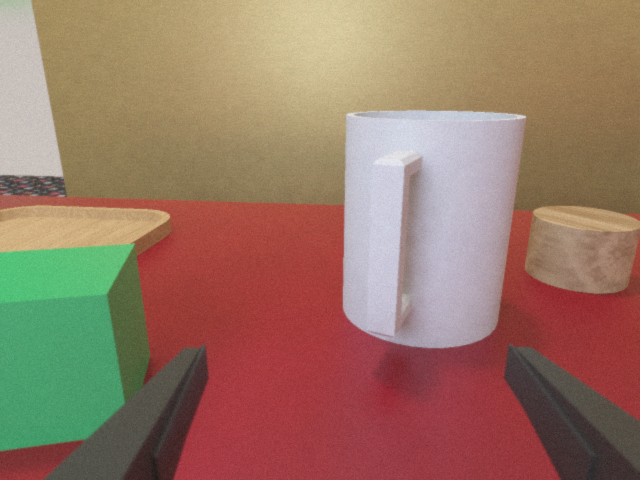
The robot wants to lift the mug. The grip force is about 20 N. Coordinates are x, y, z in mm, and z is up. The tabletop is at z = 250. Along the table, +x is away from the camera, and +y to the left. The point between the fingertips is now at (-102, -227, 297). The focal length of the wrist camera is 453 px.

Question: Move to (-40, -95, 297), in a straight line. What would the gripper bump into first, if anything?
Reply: The block

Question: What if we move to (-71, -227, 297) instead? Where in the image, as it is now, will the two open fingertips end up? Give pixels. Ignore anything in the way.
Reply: (229, 307) and (469, 307)

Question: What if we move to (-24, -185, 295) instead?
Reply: (151, 260) and (335, 260)
